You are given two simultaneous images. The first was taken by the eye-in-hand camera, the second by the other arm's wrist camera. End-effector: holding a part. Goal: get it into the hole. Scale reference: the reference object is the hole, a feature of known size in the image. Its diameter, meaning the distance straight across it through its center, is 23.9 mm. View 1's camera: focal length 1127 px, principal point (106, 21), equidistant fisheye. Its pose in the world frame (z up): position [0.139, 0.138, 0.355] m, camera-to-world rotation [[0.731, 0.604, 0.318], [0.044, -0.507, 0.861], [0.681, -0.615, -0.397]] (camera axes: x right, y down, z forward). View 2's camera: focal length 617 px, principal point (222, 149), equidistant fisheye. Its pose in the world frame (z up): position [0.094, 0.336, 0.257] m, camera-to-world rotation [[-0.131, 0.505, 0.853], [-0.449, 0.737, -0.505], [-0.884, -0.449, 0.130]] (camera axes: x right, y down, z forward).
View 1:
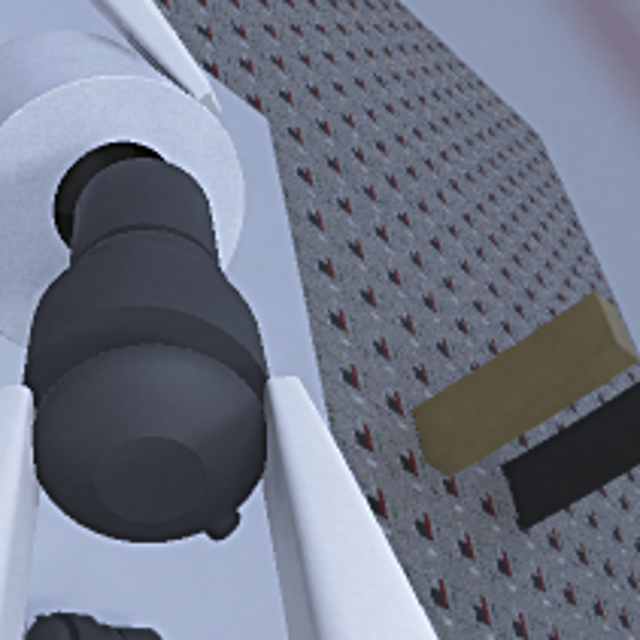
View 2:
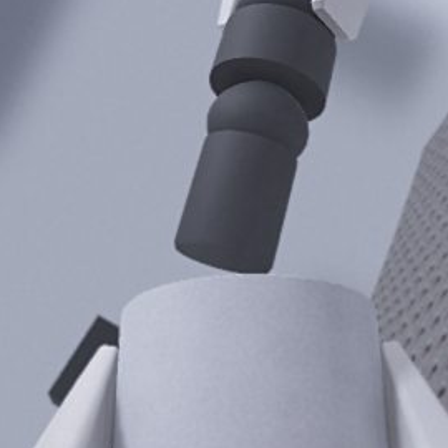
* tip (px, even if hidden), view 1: (142, 218)
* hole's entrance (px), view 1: (116, 203)
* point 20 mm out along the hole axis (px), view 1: (154, 247)
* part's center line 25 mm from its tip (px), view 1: (145, 287)
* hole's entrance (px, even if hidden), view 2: (229, 321)
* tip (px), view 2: (221, 260)
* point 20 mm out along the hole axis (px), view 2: (229, 240)
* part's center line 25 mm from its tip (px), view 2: (248, 161)
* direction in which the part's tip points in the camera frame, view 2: [-0.26, 0.89, -0.37]
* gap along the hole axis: 13.9 mm
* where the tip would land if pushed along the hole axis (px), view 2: (221, 318)
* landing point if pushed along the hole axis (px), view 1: (116, 189)

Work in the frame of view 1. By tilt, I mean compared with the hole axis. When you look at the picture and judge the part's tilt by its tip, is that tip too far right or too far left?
The tip is too far right.

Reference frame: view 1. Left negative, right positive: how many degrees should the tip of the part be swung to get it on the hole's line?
-19°

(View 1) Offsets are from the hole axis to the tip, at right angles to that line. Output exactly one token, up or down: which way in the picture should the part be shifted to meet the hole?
down

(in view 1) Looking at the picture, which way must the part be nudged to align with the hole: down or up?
Down
